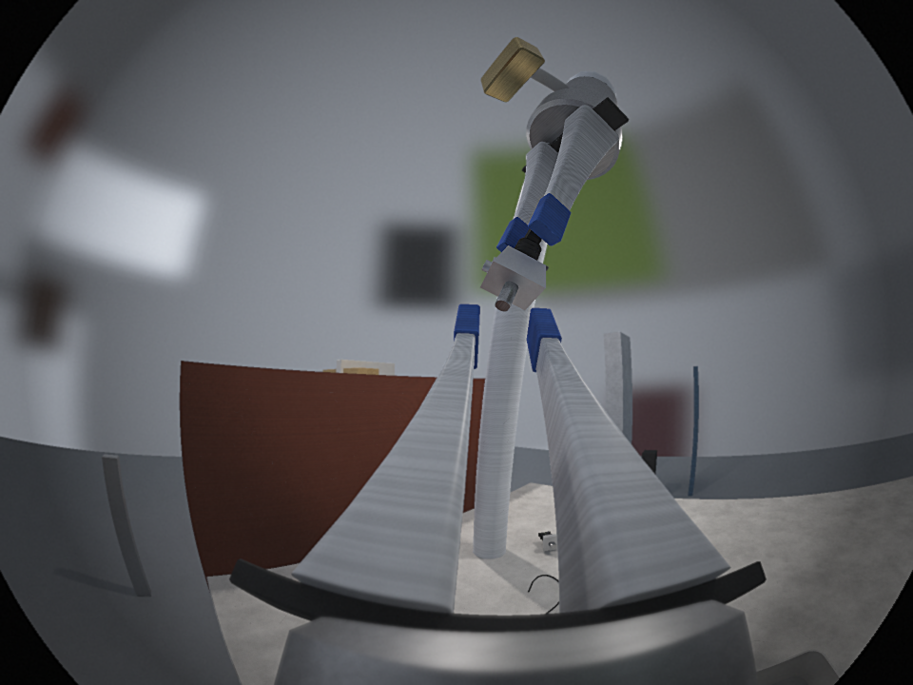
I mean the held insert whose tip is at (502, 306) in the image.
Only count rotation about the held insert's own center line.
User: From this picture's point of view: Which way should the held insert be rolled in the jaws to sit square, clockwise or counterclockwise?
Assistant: clockwise

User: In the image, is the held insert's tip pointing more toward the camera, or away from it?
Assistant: toward
